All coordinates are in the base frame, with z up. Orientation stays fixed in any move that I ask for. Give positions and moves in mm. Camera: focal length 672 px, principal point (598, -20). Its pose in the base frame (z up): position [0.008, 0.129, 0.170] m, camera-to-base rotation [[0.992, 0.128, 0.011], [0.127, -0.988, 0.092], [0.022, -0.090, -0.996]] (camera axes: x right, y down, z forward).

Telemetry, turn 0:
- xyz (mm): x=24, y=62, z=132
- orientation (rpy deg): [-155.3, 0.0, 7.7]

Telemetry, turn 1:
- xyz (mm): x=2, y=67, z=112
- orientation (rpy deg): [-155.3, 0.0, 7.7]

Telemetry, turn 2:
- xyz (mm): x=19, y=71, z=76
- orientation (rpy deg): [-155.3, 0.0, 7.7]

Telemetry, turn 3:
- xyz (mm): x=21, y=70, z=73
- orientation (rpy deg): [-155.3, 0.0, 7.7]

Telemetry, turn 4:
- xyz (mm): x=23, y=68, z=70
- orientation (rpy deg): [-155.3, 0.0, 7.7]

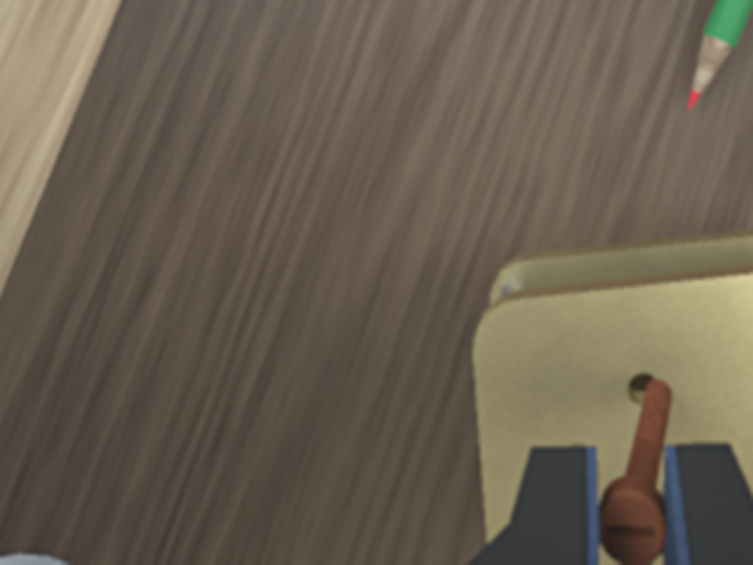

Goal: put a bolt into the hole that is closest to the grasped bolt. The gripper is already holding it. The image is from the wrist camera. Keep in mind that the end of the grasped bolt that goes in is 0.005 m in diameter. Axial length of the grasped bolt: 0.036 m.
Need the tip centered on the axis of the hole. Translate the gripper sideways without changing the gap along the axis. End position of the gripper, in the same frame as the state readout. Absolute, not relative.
x=20, y=67, z=70
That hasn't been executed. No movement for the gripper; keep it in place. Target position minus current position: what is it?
x=0, y=0, z=0
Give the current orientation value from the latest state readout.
[-155.3, 0.0, 7.7]
